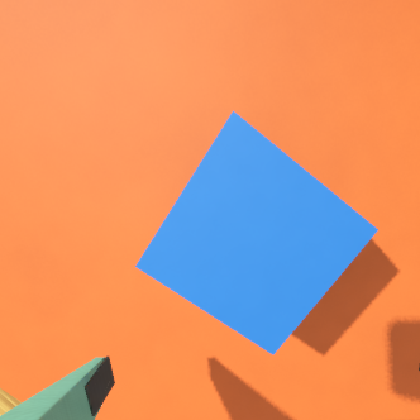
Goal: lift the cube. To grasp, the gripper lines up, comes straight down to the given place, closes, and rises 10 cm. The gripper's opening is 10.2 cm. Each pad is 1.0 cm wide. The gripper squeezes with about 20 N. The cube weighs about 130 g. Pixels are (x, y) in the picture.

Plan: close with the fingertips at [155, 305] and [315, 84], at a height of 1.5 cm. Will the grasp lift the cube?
Yes.
